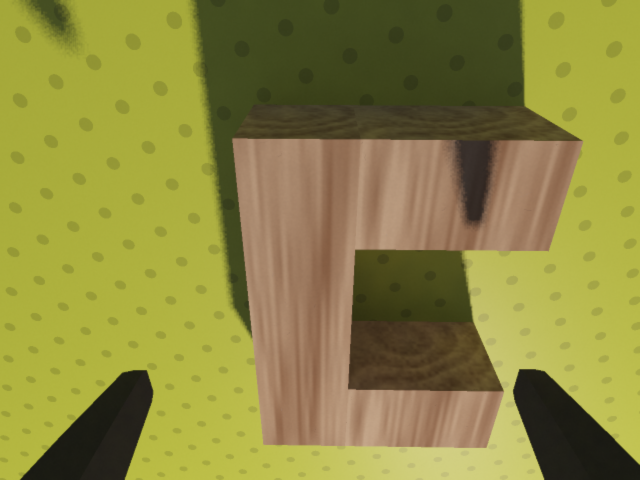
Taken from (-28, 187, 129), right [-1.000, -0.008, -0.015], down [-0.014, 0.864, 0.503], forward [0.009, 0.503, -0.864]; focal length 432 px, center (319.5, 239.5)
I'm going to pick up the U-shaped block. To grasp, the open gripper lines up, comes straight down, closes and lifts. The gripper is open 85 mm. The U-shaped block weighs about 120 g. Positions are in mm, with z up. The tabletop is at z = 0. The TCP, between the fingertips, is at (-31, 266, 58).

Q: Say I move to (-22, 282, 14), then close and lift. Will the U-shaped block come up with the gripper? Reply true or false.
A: true
